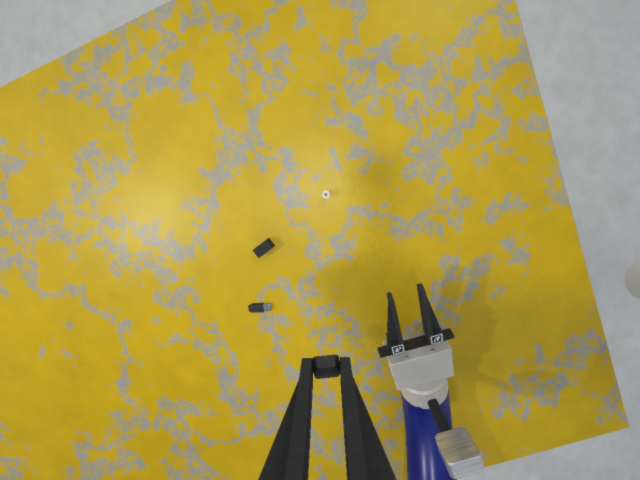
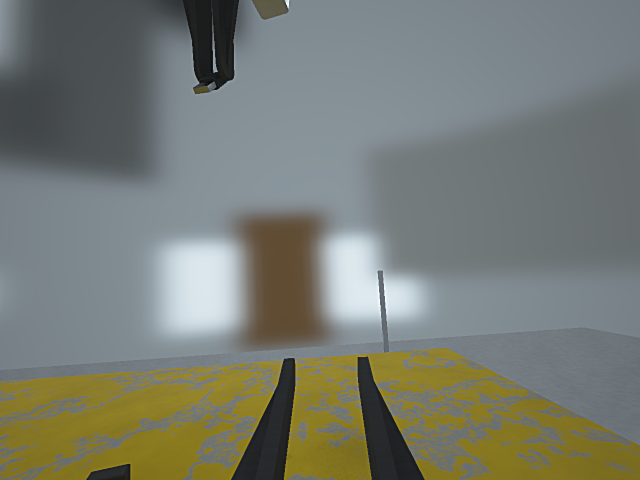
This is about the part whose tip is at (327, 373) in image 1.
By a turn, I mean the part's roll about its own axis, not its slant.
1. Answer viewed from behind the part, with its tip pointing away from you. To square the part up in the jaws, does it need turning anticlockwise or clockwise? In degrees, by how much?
4 deg clockwise
